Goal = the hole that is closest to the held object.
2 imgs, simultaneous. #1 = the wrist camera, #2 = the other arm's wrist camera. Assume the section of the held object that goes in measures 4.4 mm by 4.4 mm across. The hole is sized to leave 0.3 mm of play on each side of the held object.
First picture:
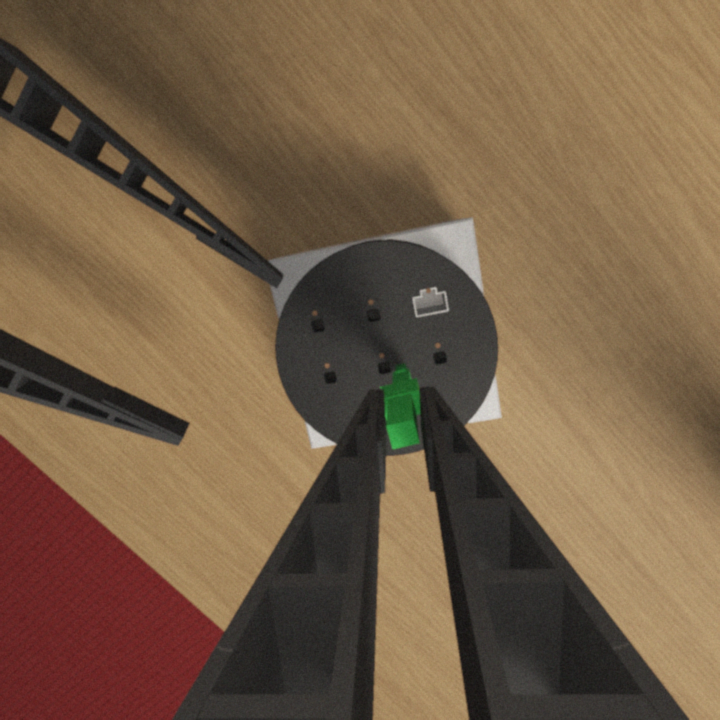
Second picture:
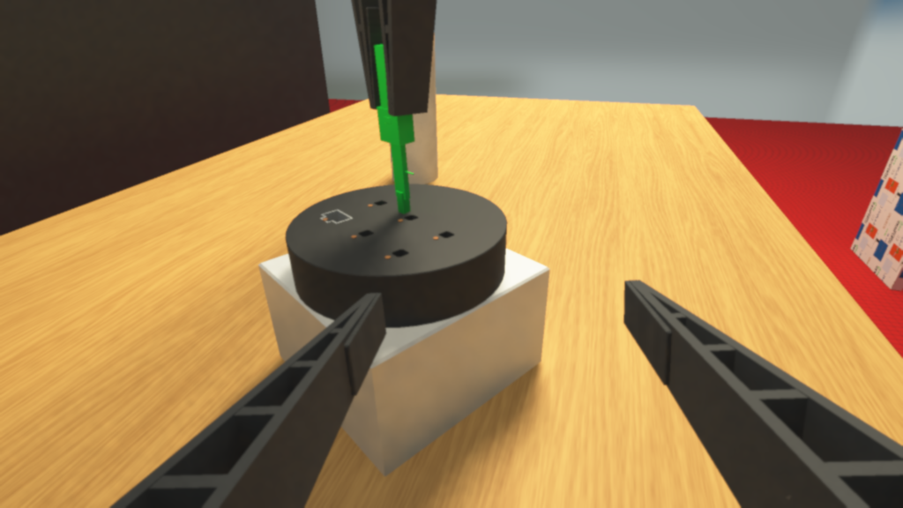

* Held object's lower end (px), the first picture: [401, 368]
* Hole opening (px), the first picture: [384, 368]
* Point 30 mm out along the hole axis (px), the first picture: [382, 393]
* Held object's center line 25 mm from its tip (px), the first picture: [401, 387]
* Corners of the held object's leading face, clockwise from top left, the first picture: [394, 365], [405, 362], [407, 372], [397, 375]
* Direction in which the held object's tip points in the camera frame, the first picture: [0.07, -0.22, 0.97]
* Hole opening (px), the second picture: [411, 217]
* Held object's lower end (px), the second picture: [404, 211]
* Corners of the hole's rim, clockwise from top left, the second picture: [402, 217], [412, 214], [419, 217], [409, 220]
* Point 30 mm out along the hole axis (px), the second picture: [406, 148]
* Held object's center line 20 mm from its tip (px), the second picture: [400, 167]
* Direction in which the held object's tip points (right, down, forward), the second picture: [0.03, 0.88, 0.48]
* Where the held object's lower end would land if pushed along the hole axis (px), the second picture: [404, 212]
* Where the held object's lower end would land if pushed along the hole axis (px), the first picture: [401, 368]
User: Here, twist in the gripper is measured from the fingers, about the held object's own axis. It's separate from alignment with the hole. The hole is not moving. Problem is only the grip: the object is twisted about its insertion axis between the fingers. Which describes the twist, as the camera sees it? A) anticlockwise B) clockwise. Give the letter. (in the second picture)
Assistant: A
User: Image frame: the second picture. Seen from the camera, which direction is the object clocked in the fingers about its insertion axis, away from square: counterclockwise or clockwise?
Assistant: counterclockwise
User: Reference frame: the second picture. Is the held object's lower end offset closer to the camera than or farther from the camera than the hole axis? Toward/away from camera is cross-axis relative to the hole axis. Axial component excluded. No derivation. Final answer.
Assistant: Farther
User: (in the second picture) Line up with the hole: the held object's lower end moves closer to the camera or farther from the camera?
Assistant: Closer
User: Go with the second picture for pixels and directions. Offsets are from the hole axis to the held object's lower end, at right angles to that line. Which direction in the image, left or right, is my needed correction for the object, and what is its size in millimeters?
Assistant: Right, 3 mm
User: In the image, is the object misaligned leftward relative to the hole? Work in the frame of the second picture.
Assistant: Yes
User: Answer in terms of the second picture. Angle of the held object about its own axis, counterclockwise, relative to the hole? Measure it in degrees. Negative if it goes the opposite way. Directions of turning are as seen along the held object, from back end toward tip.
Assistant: 4
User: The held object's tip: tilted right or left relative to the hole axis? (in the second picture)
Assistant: Right
